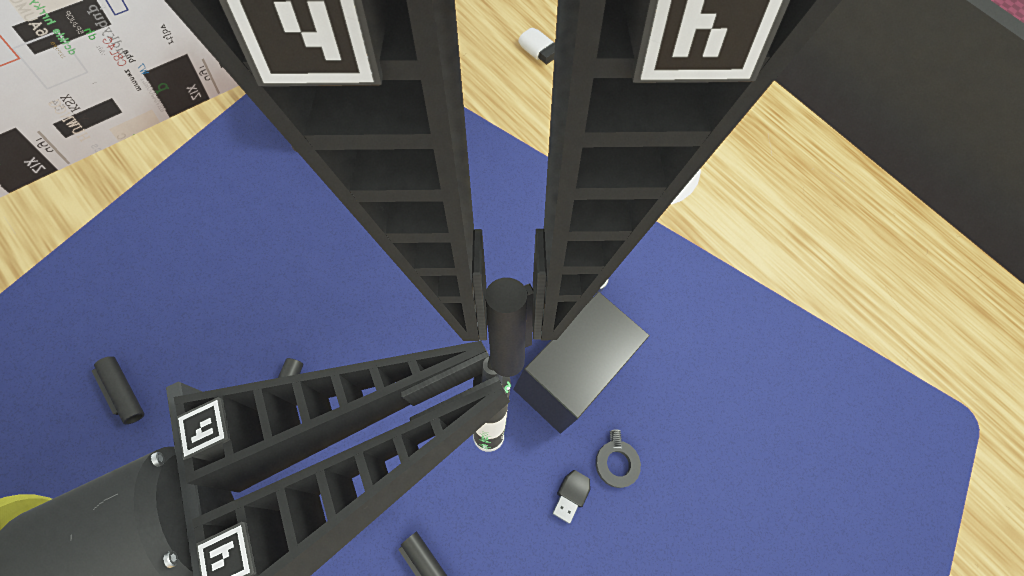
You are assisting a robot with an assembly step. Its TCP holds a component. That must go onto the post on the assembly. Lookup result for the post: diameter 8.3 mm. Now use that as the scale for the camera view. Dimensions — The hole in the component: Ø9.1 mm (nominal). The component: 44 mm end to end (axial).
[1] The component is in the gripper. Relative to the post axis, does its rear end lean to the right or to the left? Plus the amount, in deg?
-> 3 degrees left
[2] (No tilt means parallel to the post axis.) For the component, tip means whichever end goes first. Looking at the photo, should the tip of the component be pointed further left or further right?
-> It should be pointed further left.
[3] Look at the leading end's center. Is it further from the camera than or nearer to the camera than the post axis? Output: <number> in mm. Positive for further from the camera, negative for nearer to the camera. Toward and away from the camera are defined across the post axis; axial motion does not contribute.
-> -3.9
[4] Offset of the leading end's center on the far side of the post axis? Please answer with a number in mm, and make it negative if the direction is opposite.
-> -3.9
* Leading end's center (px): [507, 361]
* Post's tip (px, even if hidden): [493, 352]
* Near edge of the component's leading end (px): [506, 377]
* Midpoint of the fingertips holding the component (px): [509, 319]
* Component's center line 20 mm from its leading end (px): [507, 334]
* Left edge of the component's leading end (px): [490, 360]
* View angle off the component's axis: 25 degrees
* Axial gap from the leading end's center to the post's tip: 1.9 mm
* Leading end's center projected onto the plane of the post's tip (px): [507, 363]
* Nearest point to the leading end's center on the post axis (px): [493, 349]
